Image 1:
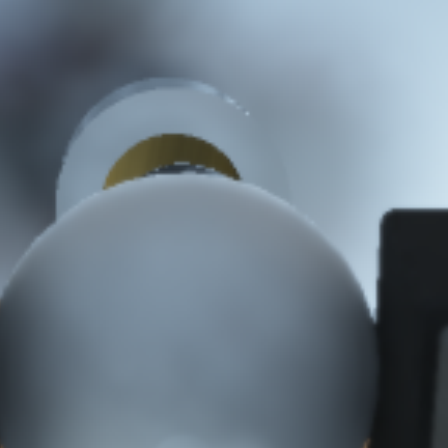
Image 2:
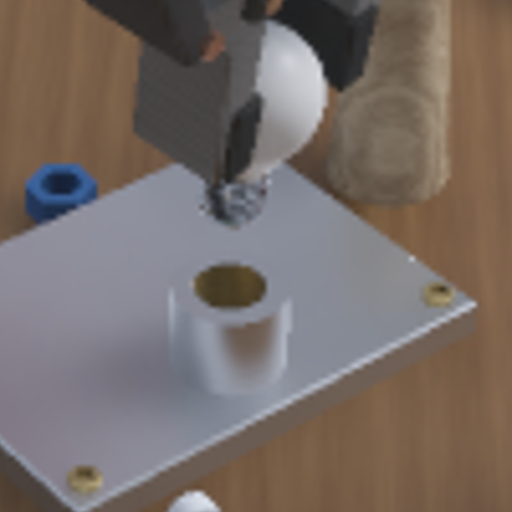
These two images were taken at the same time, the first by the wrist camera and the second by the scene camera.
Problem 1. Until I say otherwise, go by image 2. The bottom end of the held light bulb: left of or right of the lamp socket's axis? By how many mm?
Left, 0.5 mm
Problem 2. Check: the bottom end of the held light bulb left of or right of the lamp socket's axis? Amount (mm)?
Left, 0.5 mm
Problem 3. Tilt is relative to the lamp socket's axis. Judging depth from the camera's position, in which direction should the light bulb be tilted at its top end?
Away from the camera's position
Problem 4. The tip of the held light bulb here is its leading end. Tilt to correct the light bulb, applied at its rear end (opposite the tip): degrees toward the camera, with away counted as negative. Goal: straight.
-8°
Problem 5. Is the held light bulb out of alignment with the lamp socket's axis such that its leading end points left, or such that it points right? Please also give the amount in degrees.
Left, 6°
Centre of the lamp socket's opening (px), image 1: [173, 205]
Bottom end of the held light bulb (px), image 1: [183, 230]
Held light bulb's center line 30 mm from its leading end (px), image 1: [183, 391]
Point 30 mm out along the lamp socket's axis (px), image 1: [190, 266]
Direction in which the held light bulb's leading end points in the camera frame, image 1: [0.00, -0.38, 0.93]
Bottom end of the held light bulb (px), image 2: [230, 204]
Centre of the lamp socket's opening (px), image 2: [230, 286]
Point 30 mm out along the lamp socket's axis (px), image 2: [234, 151]
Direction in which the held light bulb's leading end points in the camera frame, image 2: [-0.11, 0.60, 0.79]
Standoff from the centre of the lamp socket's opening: 18.2 mm
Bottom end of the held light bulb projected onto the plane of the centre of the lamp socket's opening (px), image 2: [227, 285]
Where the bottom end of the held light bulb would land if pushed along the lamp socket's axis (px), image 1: [173, 198]
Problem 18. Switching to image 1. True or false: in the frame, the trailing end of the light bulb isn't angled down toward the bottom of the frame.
False
